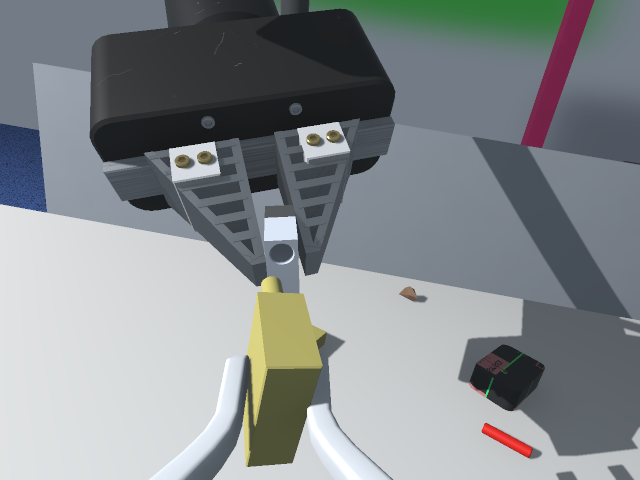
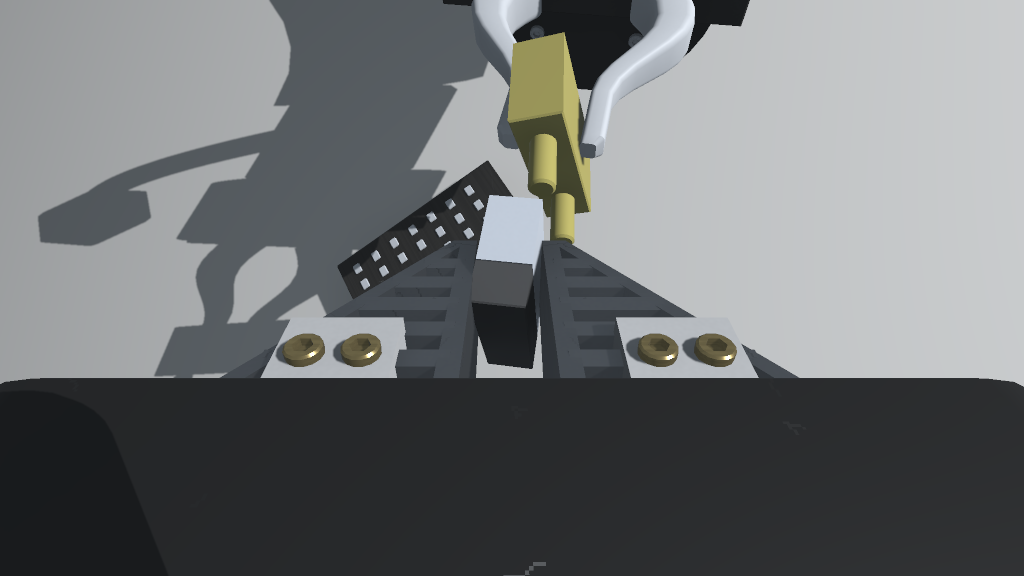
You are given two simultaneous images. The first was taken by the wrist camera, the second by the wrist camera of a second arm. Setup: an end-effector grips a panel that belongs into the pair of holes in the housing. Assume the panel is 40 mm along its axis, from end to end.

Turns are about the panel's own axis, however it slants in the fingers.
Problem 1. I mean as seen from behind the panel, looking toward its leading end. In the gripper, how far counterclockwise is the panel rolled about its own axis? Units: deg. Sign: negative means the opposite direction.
-12
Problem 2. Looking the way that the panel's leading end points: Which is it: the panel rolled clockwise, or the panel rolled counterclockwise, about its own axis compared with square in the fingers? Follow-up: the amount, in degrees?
Clockwise, 12°
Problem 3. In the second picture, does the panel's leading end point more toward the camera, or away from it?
Toward
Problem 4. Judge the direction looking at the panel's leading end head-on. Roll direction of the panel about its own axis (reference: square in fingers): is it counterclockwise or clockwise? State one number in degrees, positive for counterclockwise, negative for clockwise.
+12
